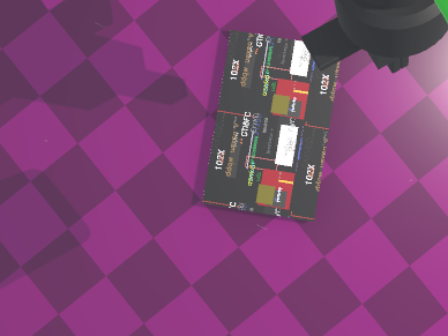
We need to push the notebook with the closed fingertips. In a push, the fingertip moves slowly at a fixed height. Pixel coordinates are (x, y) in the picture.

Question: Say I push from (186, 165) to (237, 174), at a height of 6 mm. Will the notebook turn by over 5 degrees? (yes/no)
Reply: yes
